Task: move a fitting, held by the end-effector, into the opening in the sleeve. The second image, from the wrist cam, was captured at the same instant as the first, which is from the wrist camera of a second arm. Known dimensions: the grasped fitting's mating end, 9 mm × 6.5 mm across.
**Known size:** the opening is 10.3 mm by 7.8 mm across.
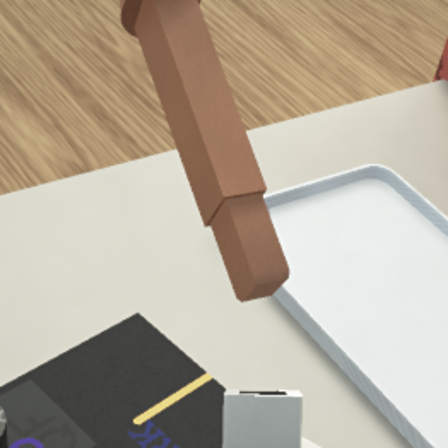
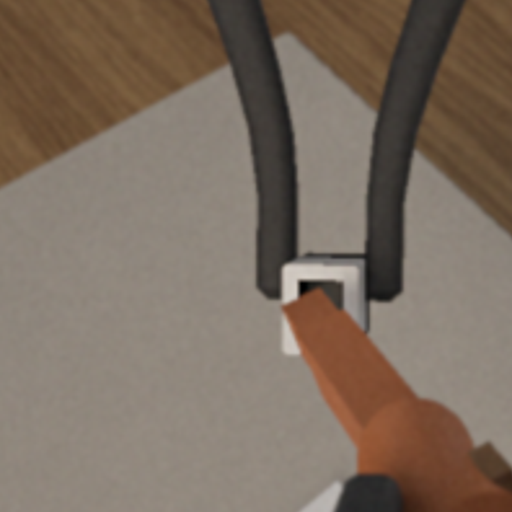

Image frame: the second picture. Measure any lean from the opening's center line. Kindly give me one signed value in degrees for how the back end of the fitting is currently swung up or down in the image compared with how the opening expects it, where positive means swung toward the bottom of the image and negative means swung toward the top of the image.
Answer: +12°
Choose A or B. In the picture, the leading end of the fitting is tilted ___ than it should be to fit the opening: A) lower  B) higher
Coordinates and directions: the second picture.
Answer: B
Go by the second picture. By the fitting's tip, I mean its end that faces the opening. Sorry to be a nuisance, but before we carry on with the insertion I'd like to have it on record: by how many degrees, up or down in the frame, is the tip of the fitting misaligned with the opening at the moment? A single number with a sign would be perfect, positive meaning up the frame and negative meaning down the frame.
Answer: +12°
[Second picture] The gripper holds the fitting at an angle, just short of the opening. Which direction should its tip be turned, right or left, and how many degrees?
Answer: Right, 20 degrees
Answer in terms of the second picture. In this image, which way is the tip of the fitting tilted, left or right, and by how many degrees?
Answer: Left, 20 degrees
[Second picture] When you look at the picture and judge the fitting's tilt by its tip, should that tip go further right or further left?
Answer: The tip should go further right.
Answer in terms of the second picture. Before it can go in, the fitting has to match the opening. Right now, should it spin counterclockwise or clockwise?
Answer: clockwise
